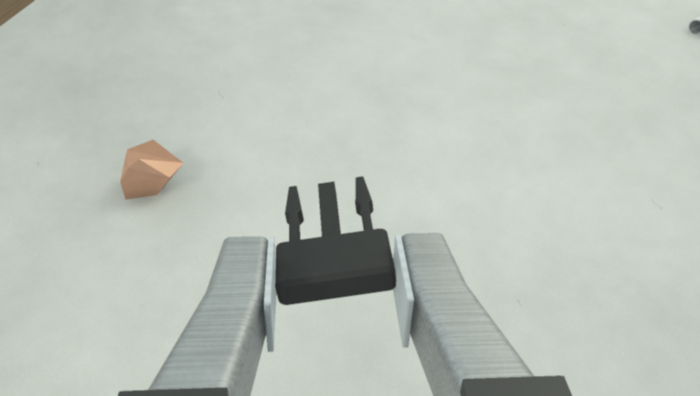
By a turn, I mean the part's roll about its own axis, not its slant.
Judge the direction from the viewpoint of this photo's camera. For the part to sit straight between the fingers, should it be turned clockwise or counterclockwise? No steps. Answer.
Clockwise
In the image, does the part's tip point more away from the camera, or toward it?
Away
